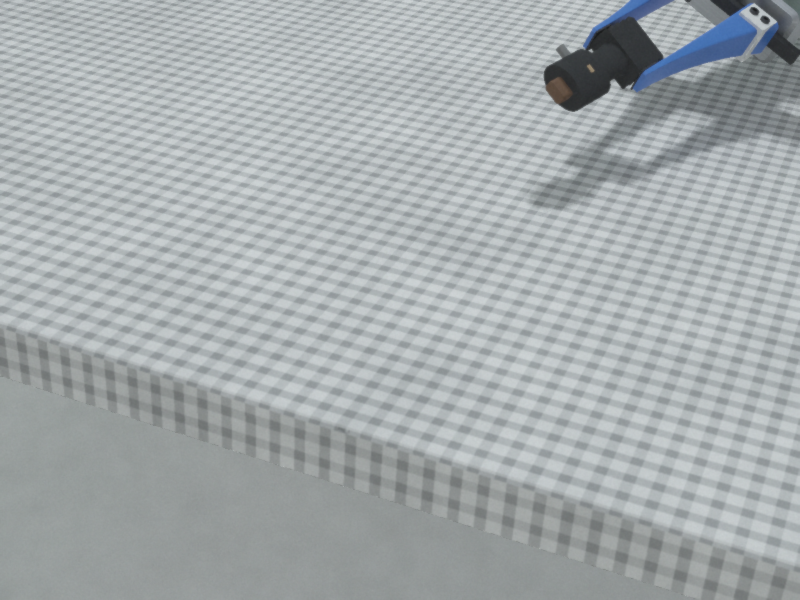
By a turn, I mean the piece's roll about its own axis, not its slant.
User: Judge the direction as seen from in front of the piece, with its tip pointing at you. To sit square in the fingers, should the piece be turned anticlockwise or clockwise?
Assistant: anticlockwise
